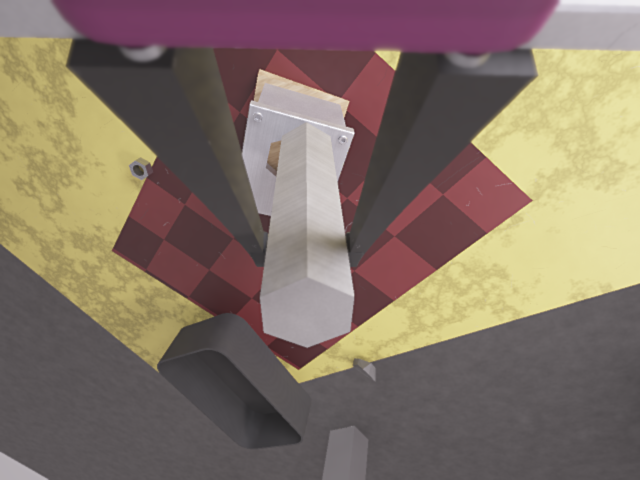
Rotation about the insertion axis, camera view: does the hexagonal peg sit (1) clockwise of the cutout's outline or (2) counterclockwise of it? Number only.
2
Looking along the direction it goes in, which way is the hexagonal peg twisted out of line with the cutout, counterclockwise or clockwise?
It's twisted 15° counterclockwise out of line.
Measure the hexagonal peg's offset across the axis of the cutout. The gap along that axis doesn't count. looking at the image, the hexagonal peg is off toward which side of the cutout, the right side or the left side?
the right side
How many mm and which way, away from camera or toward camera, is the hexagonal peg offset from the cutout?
8.6 mm toward the camera.
